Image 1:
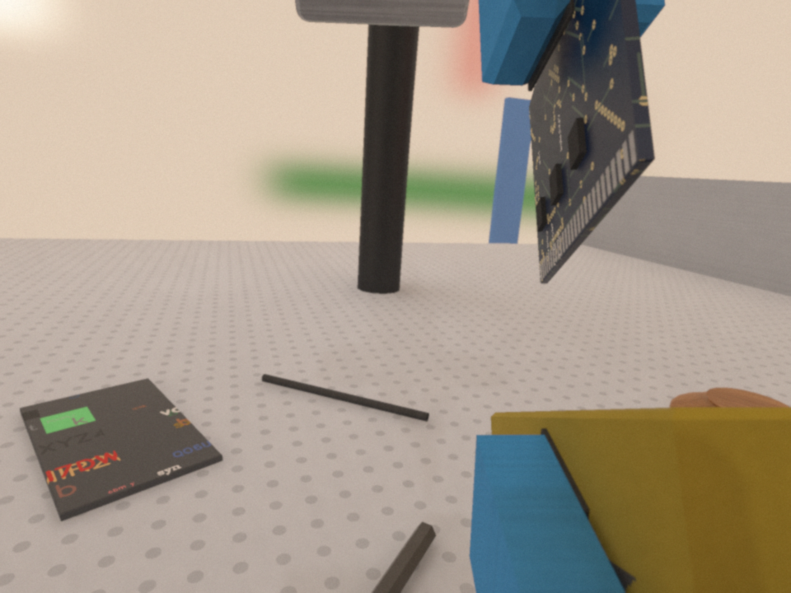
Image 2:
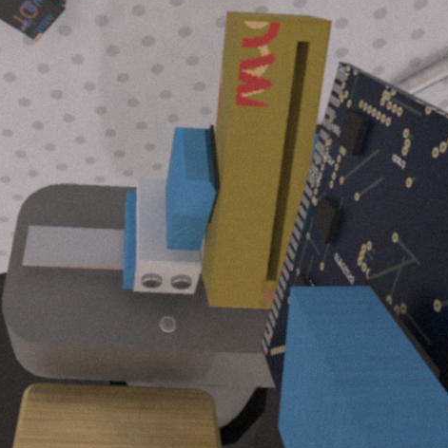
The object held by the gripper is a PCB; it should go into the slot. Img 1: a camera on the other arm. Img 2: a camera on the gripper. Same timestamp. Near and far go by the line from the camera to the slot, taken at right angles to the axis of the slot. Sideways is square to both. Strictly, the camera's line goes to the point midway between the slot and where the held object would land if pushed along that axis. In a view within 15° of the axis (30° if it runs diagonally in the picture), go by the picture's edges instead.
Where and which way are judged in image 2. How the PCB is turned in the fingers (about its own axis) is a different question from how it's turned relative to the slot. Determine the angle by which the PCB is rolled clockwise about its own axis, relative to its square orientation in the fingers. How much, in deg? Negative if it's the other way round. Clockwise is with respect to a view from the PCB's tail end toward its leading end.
10
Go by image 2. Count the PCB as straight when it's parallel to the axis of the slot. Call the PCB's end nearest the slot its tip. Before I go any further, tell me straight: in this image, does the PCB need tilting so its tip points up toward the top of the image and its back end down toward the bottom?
No
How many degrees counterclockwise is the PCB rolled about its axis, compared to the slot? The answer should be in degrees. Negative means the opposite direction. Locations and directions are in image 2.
-6
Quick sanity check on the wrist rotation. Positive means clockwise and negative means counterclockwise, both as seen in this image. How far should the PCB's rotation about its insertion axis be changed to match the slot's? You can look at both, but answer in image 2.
-6°
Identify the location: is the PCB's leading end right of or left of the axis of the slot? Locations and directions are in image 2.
left
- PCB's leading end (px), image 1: (577, 244)
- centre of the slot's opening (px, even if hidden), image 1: (627, 411)
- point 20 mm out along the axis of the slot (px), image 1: (612, 278)
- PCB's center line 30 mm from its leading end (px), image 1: (563, 77)
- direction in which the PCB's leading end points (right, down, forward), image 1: [0.00, 0.98, -0.21]
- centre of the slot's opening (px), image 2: (286, 168)
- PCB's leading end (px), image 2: (300, 215)
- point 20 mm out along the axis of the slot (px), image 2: (316, 205)
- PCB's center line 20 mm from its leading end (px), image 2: (342, 278)
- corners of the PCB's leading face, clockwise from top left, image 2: (337, 66), (347, 67), (269, 341), (261, 340)
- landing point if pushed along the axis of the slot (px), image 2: (265, 166)
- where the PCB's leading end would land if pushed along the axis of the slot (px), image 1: (593, 411)
